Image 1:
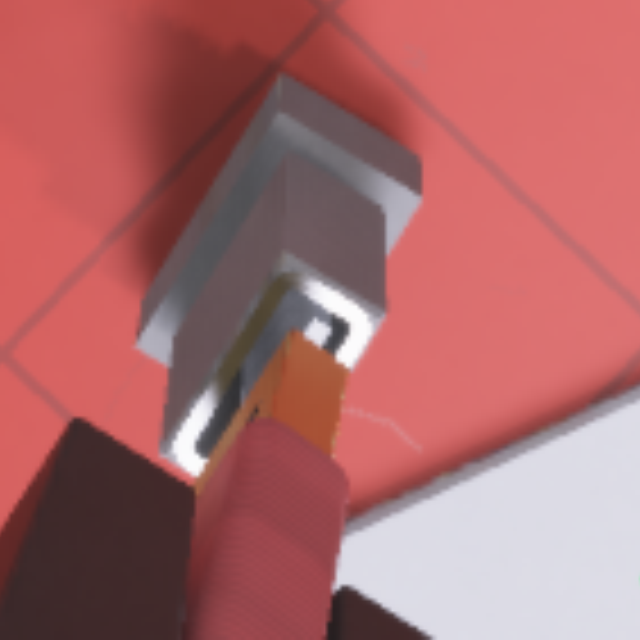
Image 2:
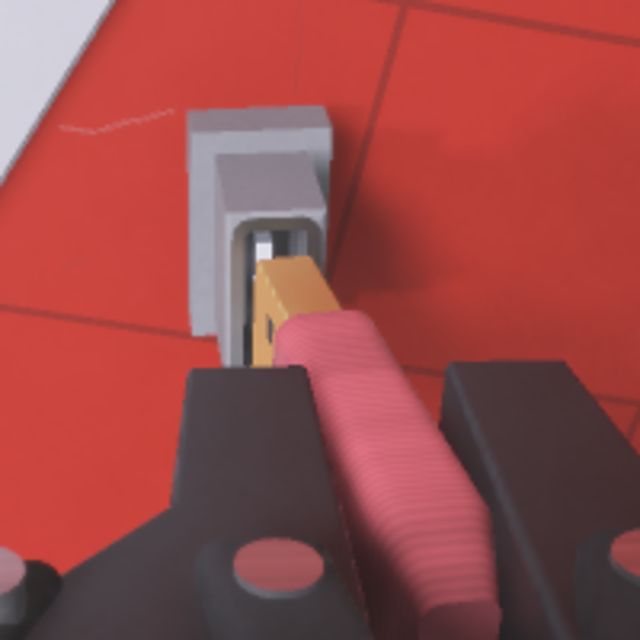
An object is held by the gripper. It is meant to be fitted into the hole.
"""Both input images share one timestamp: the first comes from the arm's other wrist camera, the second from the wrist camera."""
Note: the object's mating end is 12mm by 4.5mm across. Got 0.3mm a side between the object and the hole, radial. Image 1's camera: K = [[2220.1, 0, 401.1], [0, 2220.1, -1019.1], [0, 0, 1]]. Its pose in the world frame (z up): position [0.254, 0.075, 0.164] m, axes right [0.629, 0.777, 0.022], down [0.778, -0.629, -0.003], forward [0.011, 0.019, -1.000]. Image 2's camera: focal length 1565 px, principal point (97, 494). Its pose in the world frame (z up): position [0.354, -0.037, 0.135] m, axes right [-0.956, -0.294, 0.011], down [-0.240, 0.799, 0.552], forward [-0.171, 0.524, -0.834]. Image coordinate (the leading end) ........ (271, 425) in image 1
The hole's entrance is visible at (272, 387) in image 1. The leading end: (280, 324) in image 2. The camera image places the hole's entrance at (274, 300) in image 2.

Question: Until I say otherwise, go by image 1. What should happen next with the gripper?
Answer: Swing the object's back end 6° to the right and 3° further from the camera, pivoting on its leading end. Then slide it straight in.
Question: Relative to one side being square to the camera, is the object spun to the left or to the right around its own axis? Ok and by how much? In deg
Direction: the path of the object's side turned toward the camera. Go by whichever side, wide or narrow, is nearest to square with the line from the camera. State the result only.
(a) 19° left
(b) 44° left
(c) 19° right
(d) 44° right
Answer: c
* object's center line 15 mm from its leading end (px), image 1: (233, 578)
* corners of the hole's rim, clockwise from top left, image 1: (290, 285), (355, 324), (254, 489), (189, 449)
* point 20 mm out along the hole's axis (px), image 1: (259, 610)
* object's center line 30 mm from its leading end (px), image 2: (388, 536)
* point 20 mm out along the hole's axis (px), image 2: (304, 426)
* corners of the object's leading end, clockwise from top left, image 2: (255, 258), (311, 254), (303, 387), (250, 392)
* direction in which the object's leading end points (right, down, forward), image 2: [-0.13, -0.54, 0.83]
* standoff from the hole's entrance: 4.0 mm
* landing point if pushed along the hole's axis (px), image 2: (274, 302)
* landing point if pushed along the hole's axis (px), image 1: (273, 385)
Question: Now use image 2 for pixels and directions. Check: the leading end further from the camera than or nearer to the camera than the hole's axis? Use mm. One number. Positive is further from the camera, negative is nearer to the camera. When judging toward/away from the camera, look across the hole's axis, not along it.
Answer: 0.1
